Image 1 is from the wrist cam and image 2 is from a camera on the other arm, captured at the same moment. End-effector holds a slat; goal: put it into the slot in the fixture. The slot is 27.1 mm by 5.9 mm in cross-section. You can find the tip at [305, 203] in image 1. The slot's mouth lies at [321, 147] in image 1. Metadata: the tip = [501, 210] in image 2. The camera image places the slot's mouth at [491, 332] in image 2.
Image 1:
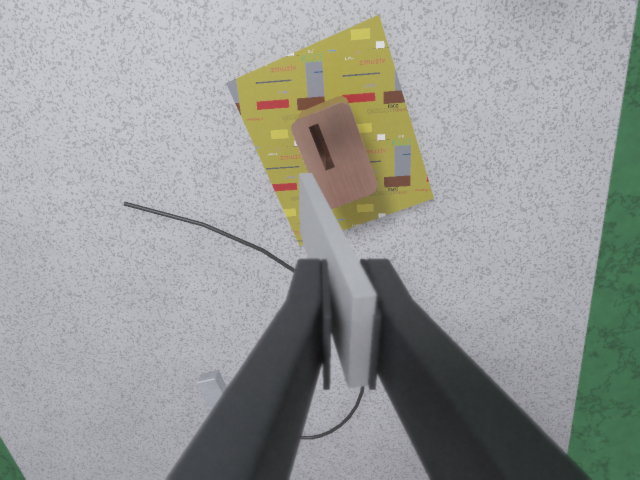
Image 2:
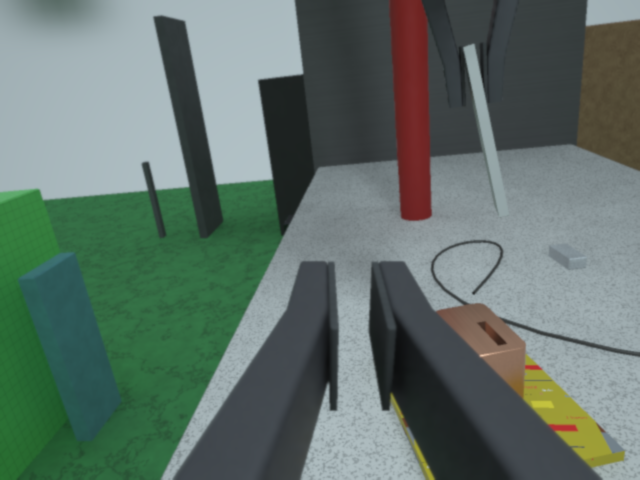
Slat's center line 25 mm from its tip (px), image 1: [315, 227]
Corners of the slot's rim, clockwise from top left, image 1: [308, 127], [318, 123], [335, 167], [325, 170]
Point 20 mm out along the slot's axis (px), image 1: [321, 154]
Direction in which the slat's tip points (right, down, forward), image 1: [-0.16, -0.44, 0.89]
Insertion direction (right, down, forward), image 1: [0.04, -0.40, 0.92]
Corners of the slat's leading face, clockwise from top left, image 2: [494, 205], [503, 203], [509, 215], [499, 217]
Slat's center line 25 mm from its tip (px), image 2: [492, 167]
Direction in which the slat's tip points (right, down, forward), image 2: [0.29, 0.93, 0.24]
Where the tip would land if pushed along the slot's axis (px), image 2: [498, 324]
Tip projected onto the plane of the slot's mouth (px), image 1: [312, 163]

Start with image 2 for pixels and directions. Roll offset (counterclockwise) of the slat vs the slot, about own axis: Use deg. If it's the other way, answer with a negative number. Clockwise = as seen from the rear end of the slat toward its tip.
-22

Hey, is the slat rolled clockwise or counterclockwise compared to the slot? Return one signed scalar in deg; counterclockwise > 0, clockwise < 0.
-22

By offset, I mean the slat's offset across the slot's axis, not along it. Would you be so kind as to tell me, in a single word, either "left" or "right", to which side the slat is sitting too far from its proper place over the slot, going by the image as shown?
right

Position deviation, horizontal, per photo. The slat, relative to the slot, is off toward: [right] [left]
Right

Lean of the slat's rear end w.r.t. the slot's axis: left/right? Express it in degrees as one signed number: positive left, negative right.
12

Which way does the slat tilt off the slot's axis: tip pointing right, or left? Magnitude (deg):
12° right

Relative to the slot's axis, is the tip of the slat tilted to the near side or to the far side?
Near side

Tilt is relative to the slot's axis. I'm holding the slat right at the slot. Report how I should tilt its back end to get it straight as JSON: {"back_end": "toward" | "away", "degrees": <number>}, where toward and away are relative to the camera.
{"back_end": "toward", "degrees": 2}

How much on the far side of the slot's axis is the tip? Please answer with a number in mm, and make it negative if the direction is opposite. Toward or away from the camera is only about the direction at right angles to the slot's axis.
10.2

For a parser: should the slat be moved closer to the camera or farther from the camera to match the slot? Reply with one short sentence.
It should be moved closer to the camera.

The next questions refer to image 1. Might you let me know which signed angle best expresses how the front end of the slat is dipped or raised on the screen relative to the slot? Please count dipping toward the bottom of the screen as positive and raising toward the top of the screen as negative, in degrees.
-3°

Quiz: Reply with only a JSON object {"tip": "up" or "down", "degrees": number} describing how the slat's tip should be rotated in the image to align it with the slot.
{"tip": "down", "degrees": 3}

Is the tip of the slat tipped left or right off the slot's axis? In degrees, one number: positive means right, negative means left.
-11

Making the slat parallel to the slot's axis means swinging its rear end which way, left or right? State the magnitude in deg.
11° left
